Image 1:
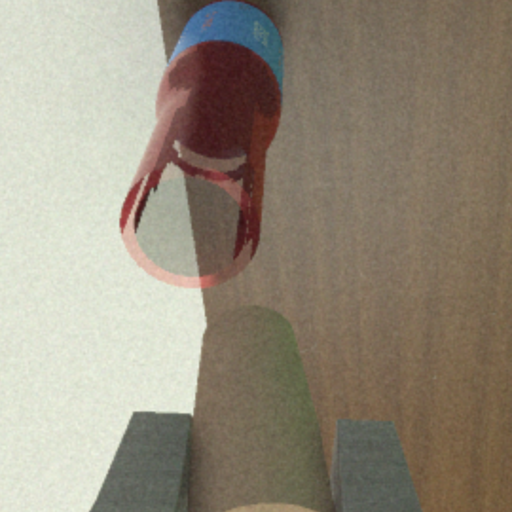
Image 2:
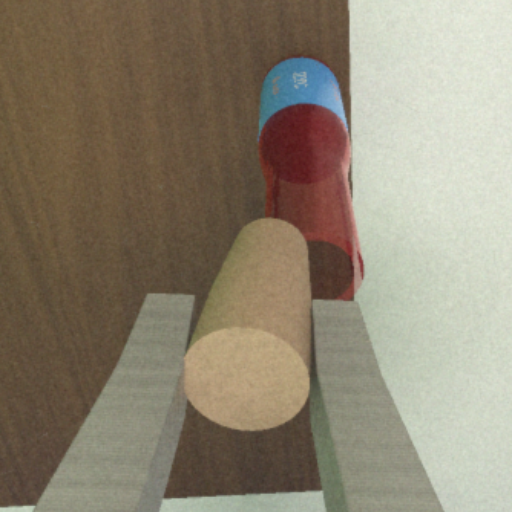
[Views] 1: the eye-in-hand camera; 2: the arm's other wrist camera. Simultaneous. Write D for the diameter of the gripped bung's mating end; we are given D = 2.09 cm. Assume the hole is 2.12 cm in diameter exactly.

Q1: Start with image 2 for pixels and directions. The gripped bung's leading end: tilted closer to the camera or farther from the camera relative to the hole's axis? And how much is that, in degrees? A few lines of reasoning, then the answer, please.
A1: Leading end at x=270, y=250
30 mm back along its center line: x=255, y=328
If it were straight, that would be at x=269, y=343
The difference has a component of 14.0 px closer to the camera
At about 3.86 px/mm, that's 14.0 / 3.86 = 3.6 mm
Its back end leans asin(3.6 / 30) = 7° that way, so its leading end points farther from the camera
So: farther, 7 degrees

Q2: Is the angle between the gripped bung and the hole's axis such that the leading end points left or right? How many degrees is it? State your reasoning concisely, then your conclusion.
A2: Leading end at x=270, y=250
30 mm back along its center line: x=255, y=328
If it were straight, that would be at x=269, y=343
The difference has a component of 13.5 px left
At about 5.2 px/mm, that's 13.5 / 5.2 = 2.6 mm
Its back end leans asin(2.6 / 30) = 5° that way, so its leading end points right
So: right, 5 degrees

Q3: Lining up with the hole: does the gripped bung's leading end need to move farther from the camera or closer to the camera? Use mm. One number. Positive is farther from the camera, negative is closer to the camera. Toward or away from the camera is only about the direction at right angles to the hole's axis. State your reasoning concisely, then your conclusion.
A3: Image 2: leading end at x=270, y=250, hole at x=314, y=273
Image 1: leading end at x=248, y=341, hole at x=190, y=228
Let g be the gap along the axis, d the offset away from image 2's camera, and s the offset to the right in image 2
s ≈ -10.4 mm
In image 2 it looks -5.9 mm out along the axis: 0.62 g + 0.78 d + 0.04 s = -5.9
In image 1 it looks 17.7 mm out along the axis: 0.47 g - 0.84 d + 0.27 s = 17.7
Solving: g = 12.8 mm, d = -17.2 mm
So: +17.2
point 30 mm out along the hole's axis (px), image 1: x=169, y=317
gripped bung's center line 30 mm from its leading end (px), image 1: x=257, y=469
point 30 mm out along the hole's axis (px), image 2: x=320, y=357
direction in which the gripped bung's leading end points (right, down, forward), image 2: [0.08, -0.39, 0.92]
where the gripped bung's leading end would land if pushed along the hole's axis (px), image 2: x=271, y=220
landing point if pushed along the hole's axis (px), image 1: x=251, y=303

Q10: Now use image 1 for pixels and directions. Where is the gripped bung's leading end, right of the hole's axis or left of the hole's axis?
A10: right
